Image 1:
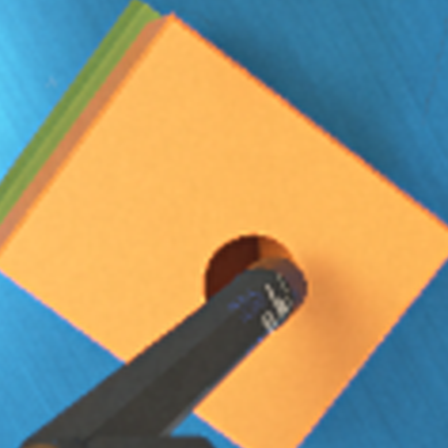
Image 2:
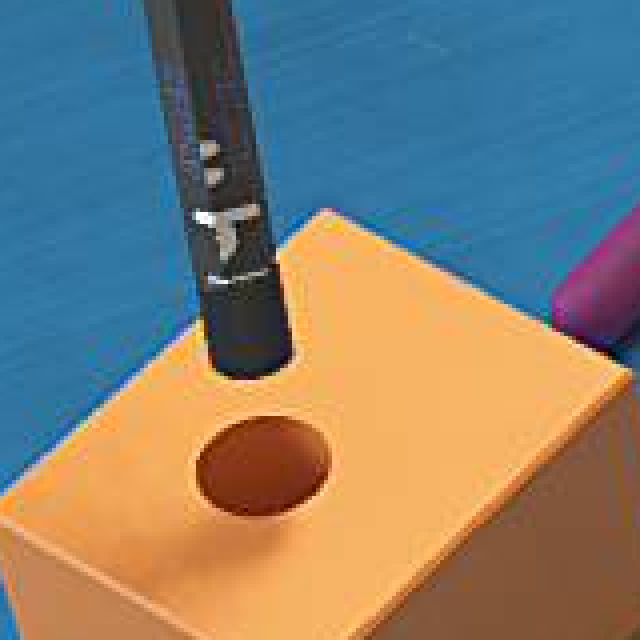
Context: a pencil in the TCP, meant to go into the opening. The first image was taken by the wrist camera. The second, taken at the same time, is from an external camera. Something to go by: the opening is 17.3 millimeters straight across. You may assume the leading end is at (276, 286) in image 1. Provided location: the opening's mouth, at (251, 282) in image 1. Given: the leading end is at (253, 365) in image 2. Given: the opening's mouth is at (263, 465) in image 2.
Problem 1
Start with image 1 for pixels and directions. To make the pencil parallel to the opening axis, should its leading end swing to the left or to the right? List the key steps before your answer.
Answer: Leading end at (276, 286)
50 mm back along its center line: (202, 351)
If it were straight, that would be at (341, 336)
The difference has a component of 133.7 px to the left
At about 7.43 px/mm, that's 133.7 / 7.43 = 18.0 mm
Its rear end leans asin(18.0 / 50) = 21° that way, so its leading end points to the right
Answer: left

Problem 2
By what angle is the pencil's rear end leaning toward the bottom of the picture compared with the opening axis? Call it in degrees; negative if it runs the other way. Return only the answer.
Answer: 3

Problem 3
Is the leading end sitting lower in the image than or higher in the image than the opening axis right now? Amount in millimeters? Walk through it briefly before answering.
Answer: Leading end at (276, 286), opening at (251, 282)
Gap along the axis ≈ 19.9 mm
Pushed straight in, it lands at (257, 271)
Its miss has a component of 11.0 px toward the top of the picture
Scale that way ≈ 5.63 px/mm
Offset = 11.0 / 5.63 = 2.0 mm
Answer: higher, 2.0 mm
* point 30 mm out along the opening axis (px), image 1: (280, 307)
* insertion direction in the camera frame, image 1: [0.00, -0.21, 0.98]
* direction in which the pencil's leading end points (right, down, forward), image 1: [0.36, -0.25, 0.90]
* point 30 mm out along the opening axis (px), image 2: (225, 303)
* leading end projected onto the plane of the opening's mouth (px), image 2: (278, 471)
